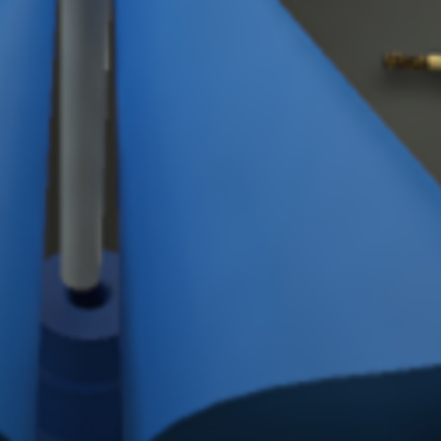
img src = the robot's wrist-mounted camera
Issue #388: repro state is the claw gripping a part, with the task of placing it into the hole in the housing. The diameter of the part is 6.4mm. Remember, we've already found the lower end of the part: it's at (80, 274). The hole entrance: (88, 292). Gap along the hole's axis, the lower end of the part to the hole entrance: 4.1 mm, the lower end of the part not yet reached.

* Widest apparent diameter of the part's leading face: 39 px
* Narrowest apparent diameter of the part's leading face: 28 px
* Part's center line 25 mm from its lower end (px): (82, 177)
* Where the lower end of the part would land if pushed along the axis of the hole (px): (80, 288)
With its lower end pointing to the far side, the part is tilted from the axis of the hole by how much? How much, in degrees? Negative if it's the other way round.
0
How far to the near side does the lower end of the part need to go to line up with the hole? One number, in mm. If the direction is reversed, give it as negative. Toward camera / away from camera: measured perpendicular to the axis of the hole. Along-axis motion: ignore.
0.8
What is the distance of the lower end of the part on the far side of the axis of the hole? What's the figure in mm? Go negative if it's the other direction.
0.8
